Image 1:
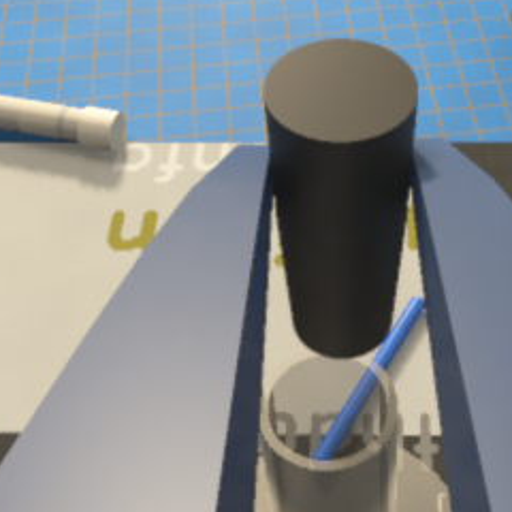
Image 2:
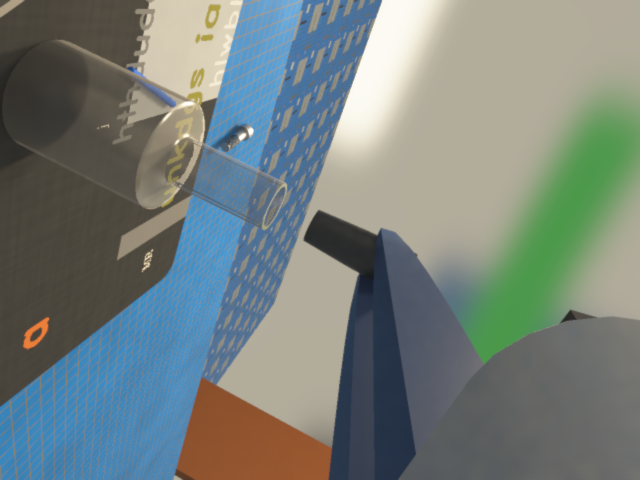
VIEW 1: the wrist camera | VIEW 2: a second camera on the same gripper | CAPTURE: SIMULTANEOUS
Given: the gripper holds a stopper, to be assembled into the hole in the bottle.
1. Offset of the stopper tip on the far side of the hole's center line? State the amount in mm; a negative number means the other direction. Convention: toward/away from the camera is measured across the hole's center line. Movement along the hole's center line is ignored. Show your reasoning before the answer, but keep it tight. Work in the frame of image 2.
Image 2: tip at (311, 225), hole at (274, 206)
Image 1: tip at (342, 317), hole at (327, 405)
Let g be the gap along the axis, d the offset away from image 2's camera, and s the offset downward in image 2
s ≈ 0.2 mm
In image 2 it looks 15.7 mm out along the axis: 0.98 g + 0.22 d = 15.7
In image 1 it looks 11.3 mm out along the axis: 0.53 g + 0.72 d - 0.44 s = 11.3
Solving: g = 14.9 mm, d = 4.8 mm
Answer: 4.8

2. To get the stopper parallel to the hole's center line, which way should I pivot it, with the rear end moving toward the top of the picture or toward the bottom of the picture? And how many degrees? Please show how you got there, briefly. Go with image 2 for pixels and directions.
Tip at (311, 225)
20 mm back along its center line: (357, 248)
If it were straight, that would be at (358, 248)
The difference has a component of 0.6 px toward the bottom of the picture
At about 2.62 px/mm, that's 0.6 / 2.62 = 0.2 mm
Its rear end leans asin(0.2 / 20) = 1° that way, so its tip points toward the top of the picture
Answer: 1° up

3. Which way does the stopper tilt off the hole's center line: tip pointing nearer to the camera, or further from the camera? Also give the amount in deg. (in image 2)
1° nearer

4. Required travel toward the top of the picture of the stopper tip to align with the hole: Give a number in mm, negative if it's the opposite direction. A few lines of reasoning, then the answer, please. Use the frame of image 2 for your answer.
Tip at (311, 225), hole at (274, 206)
Gap along the axis ≈ 15.0 mm
Pushed straight in, it lands at (277, 208)
Its miss has a component of 0.5 px toward the bottom of the picture
Scale that way ≈ 2.6 px/mm
Offset = 0.5 / 2.6 = 0.2 mm
Answer: 0.2
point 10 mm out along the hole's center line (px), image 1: (325, 364)
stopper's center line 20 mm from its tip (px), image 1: (341, 216)
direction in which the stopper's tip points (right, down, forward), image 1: [0.00, 0.74, 0.68]
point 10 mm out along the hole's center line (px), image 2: (298, 218)
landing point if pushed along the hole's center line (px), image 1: (344, 380)
